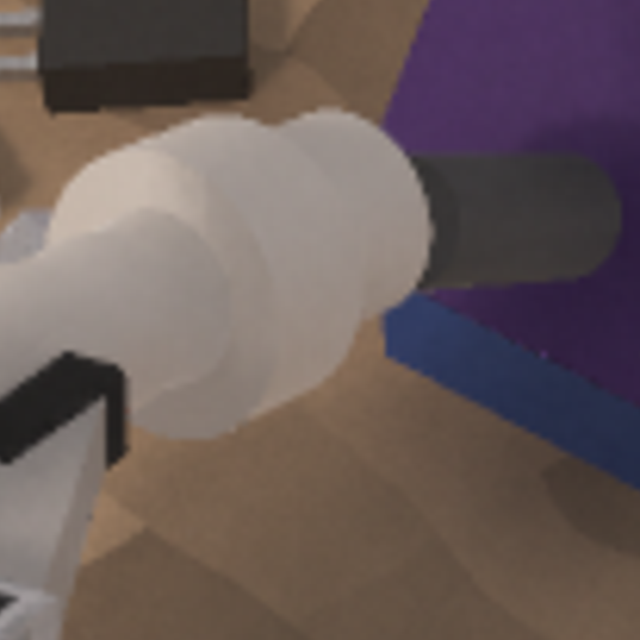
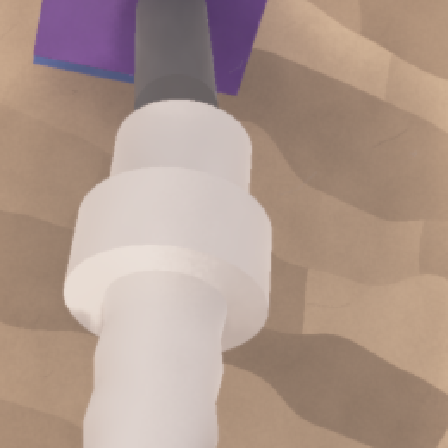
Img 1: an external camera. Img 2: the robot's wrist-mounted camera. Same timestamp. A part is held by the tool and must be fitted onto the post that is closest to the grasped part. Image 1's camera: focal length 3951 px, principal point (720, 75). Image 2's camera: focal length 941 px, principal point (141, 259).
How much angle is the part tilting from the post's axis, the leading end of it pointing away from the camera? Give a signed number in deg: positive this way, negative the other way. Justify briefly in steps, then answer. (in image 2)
If it were straight, the part would be seen about 32° from end-on
It's seen about 48° from end-on
Its tail end leans 48 - 32 = 16° away from the camera, so its leading end points toward the camera
Answer: -16
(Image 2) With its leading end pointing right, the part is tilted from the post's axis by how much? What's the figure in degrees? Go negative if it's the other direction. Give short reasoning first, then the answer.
Leading end at (183, 146)
30 mm back along its center line: (165, 304)
If it were straight, that would be at (190, 265)
The difference has a component of 27.5 px left
At about 7.23 px/mm, that's 27.5 / 7.23 = 3.8 mm
Its tail end leans asin(3.8 / 30) = 7° that way, so its leading end points right
Answer: 7
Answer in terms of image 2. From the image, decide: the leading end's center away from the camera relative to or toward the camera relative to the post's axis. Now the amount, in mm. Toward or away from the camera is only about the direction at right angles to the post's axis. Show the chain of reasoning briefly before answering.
Image 2: leading end at (183, 146), post at (176, 112)
Image 1: leading end at (346, 212), post at (400, 223)
Let g be the gap along the axis, d the offset away from image 2's camera, and s the offset to the right in image 2
s ≈ 0.9 mm
In image 2 it looks 5.5 mm out along the axis: 0.5 g + 0.87 d = 5.5
In image 1 it looks -1.4 mm across the axis (down is positive): 0.98 d + 0.18 s = -1.4
Solving: g = 13.8 mm, d = -1.6 mm
Answer: Toward, 1.6 mm
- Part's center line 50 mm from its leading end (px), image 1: (23, 358)
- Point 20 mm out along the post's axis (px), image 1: (308, 227)
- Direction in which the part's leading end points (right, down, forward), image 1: [0.52, -0.24, 0.82]
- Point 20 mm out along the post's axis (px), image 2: (179, 176)
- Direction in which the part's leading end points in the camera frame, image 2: [0.11, -0.82, 0.57]
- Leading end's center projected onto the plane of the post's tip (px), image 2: (181, 103)
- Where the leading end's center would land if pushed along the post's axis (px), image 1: (409, 209)
